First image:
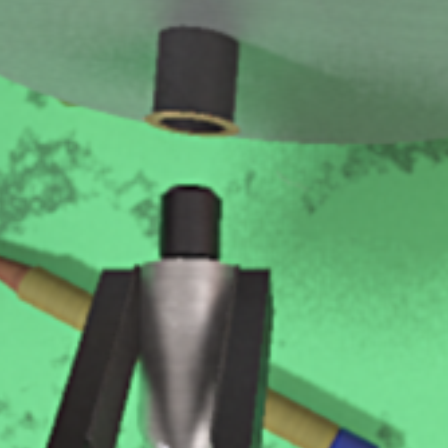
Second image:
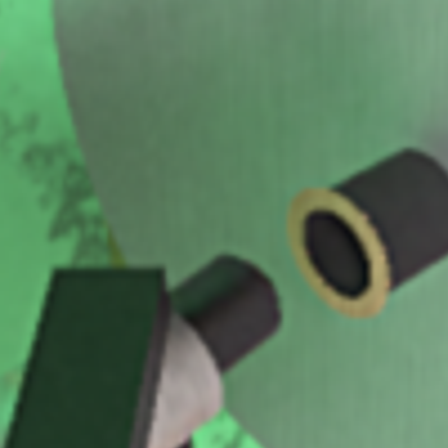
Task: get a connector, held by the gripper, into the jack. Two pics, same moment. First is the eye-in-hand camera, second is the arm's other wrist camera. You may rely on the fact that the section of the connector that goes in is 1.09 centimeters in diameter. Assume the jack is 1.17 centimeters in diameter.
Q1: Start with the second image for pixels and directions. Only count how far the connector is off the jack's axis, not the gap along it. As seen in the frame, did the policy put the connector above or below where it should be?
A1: Above
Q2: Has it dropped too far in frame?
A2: No
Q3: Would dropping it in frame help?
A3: Yes
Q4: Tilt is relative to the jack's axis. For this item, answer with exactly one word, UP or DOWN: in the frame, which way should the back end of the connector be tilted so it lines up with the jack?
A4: UP
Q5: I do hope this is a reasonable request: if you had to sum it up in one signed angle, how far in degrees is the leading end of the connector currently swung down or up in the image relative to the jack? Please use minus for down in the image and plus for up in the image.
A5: +6°
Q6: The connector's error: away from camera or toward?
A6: Away from the camera.
